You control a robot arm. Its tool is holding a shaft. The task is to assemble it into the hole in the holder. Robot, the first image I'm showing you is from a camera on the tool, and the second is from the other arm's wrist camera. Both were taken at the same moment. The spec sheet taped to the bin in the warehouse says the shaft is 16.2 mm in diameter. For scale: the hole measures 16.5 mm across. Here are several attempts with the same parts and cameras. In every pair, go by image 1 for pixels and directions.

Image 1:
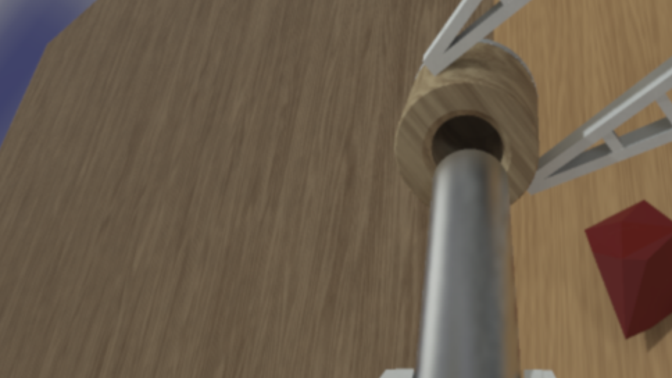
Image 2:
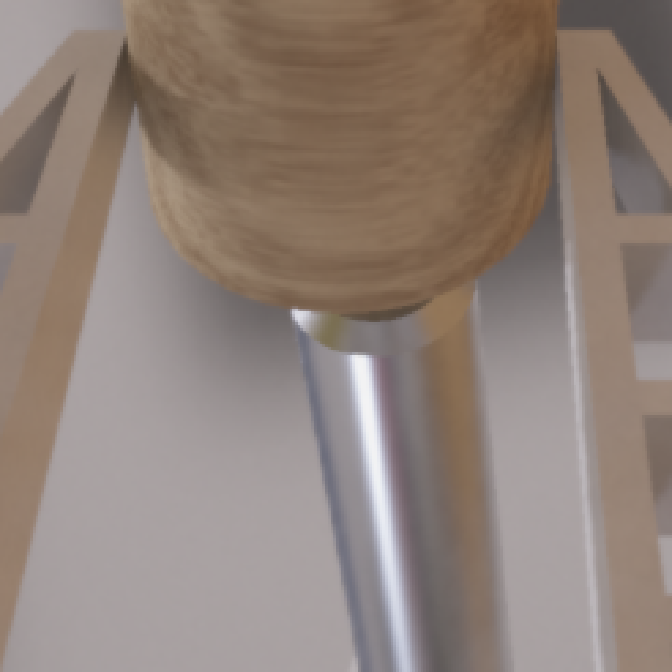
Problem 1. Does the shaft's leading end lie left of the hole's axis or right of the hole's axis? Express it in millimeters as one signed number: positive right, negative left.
1.7
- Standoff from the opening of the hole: 12.0 mm

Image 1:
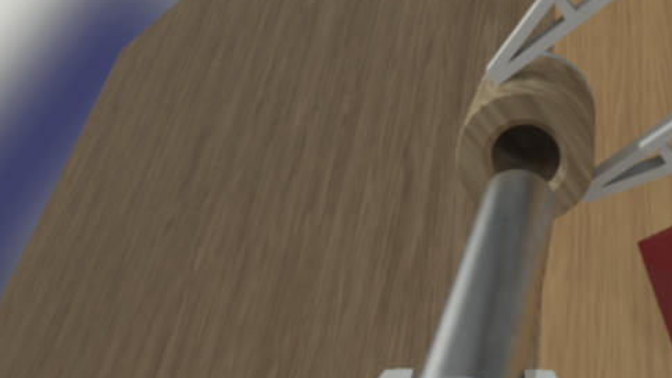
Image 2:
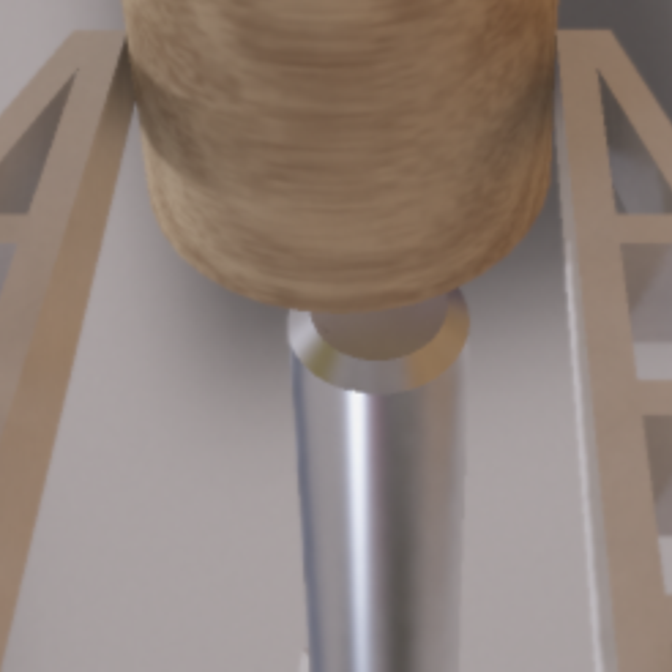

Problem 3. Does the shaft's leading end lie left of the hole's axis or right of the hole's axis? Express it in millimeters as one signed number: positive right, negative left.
0.5
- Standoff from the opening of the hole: 18.5 mm

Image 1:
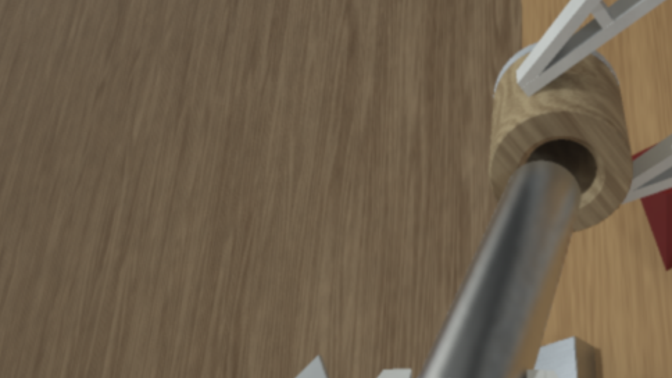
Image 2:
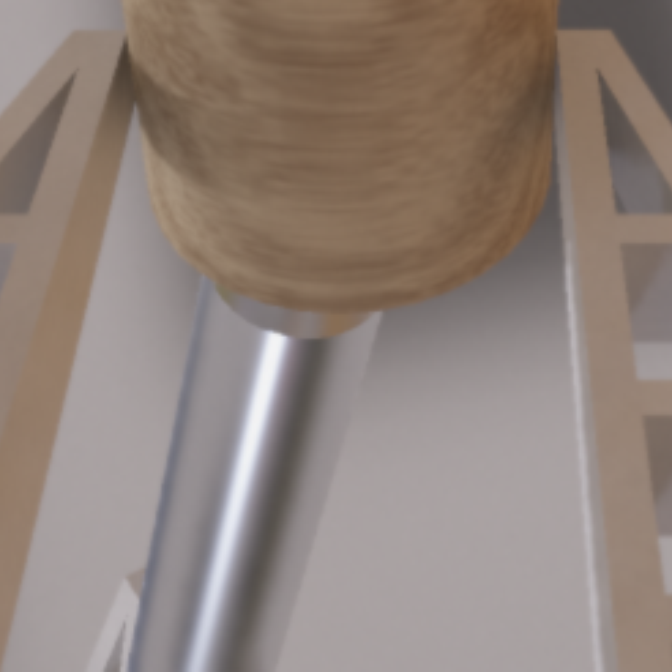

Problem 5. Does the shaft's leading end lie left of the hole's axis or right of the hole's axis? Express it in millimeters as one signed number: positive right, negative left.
-3.7
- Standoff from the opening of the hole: 11.3 mm
